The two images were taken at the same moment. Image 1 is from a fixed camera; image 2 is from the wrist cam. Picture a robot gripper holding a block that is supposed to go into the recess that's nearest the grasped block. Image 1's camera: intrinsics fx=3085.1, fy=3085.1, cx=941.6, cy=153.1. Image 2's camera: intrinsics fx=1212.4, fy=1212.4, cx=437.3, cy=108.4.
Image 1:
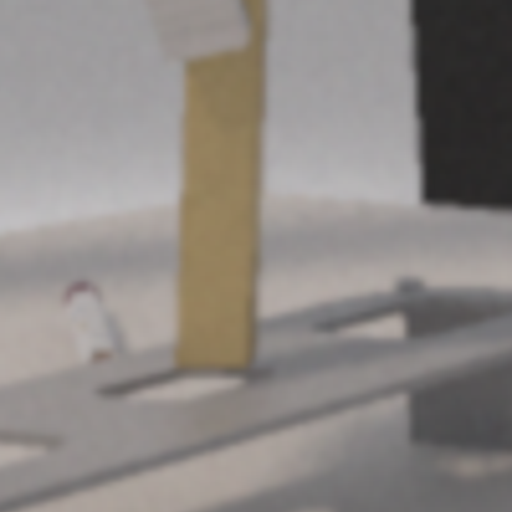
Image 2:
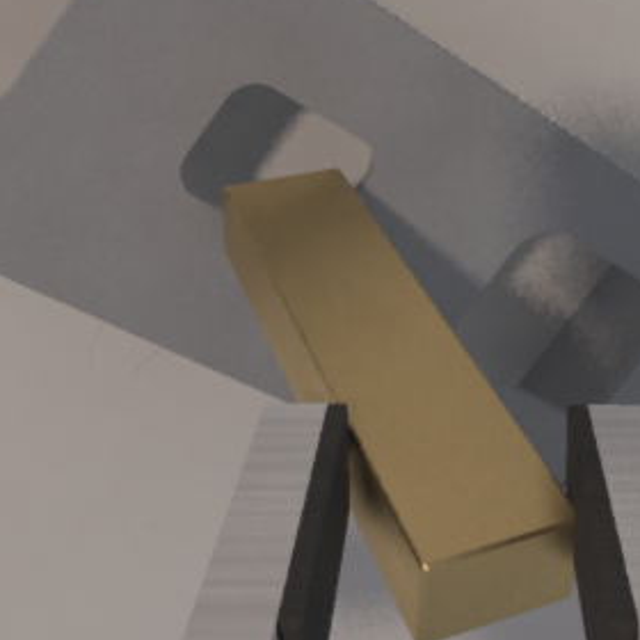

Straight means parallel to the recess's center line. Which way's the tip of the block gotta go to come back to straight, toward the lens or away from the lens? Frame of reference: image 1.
Away
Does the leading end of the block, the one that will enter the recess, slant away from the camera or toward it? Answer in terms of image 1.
toward
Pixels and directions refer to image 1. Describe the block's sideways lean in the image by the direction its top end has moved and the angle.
Right, 5°
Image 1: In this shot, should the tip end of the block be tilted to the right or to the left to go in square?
It should be tilted to the right.
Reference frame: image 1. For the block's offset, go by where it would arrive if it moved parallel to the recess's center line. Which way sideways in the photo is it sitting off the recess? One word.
right
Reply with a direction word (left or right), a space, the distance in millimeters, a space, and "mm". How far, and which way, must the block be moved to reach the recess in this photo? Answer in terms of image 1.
left 4.7 mm
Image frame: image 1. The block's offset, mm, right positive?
4.7 mm
